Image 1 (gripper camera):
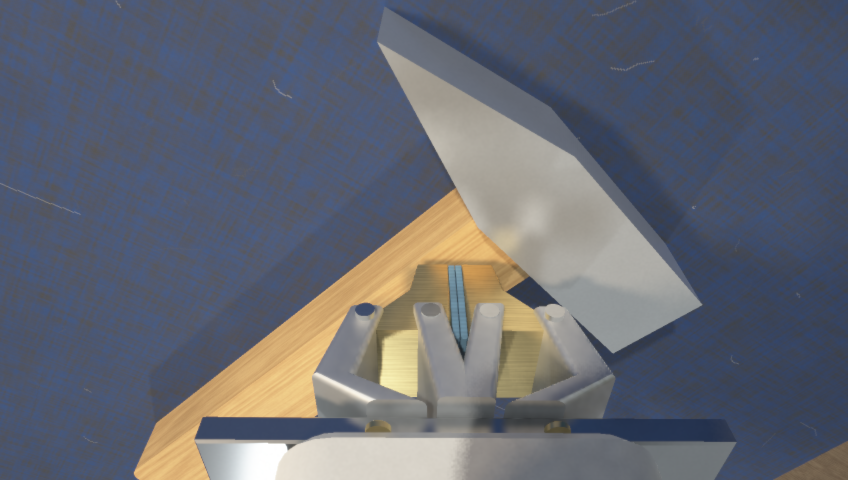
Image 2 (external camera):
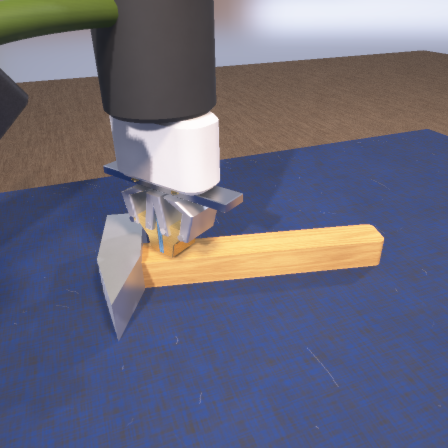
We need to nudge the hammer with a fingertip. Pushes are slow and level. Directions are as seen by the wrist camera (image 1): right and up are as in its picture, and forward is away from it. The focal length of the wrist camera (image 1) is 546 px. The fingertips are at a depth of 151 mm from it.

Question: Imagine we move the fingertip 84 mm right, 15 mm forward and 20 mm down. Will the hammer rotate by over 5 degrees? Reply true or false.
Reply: true

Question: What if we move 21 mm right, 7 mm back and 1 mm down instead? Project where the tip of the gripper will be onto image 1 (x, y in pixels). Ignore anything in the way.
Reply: [534, 303]

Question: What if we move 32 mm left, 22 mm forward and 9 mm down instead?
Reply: [348, 318]

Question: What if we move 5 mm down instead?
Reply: [452, 315]

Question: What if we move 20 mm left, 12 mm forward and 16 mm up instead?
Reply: [384, 239]
